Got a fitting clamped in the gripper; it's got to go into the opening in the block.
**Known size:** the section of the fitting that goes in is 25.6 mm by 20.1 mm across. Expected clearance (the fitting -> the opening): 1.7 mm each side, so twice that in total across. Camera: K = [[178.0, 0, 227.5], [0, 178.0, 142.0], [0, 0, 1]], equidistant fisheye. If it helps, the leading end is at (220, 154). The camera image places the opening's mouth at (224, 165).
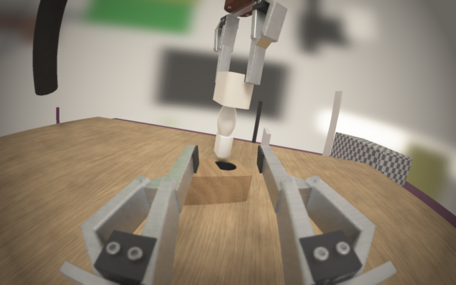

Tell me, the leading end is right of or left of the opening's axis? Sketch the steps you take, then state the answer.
Leading end at (220, 154), opening at (224, 165)
Gap along the axis ≈ 8.3 mm
Pushed straight in, it lands at (219, 159)
Its miss has a component of 5.5 px left
Scale that way ≈ 0.76 px/mm
Offset = 5.5 / 0.76 = 7.2 mm
=> left
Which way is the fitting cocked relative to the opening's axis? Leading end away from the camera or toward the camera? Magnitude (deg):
5° away
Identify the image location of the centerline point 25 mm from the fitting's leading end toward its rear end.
(223, 136)
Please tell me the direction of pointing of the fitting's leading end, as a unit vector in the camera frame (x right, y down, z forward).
[-0.18, 0.93, 0.33]
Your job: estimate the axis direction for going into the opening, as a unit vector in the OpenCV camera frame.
[-0.14, 0.96, 0.24]
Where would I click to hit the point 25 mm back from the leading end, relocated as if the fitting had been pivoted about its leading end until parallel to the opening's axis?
(223, 136)
